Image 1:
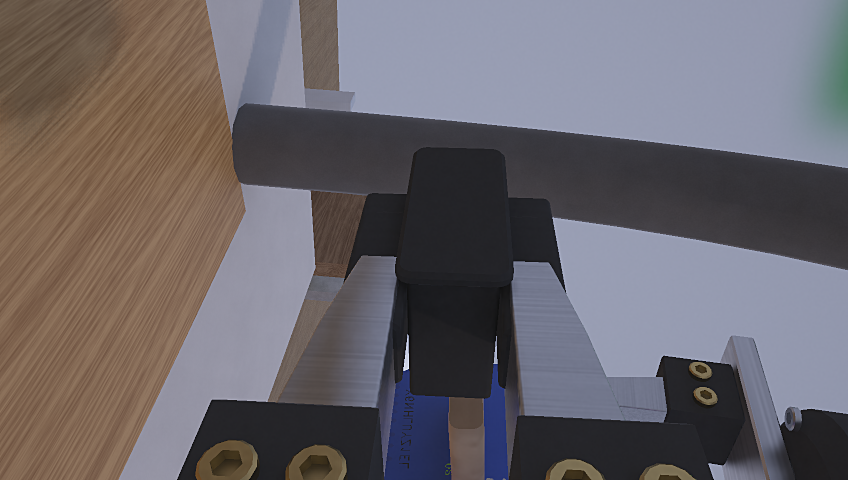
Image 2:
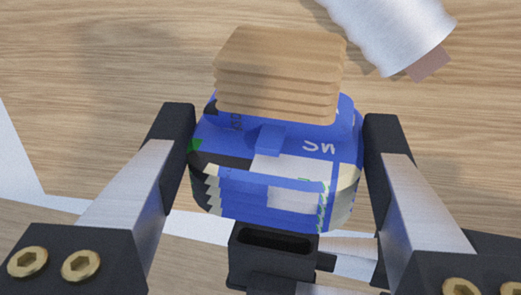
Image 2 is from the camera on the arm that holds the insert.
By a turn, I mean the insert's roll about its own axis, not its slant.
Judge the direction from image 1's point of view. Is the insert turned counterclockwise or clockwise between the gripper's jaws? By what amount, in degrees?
Counterclockwise, 9°
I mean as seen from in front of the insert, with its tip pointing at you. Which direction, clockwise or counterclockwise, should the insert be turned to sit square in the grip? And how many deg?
Clockwise, 9°
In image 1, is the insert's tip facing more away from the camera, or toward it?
Toward
